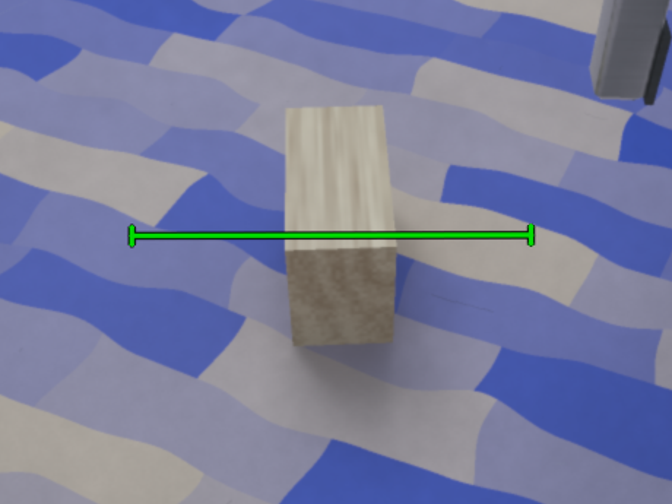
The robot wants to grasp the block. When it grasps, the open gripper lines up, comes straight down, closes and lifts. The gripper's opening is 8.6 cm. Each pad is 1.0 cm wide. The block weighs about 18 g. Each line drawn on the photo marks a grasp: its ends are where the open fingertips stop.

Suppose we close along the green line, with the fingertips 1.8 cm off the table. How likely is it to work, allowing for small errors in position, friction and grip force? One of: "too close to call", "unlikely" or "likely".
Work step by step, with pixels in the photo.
Open fingertips: [131, 235] and [531, 235]
Way in: clear.
The fingers overlap it by 1.2 cm from their tips.
Width at the pads: 2.1 cm
Once gripped, the pads press on it head-on.
Weight: about 18 g
Center of mass: [338, 223], 0.7 cm horizontally from the middle of where it's gripped
The pads can hold that.
Answer: likely
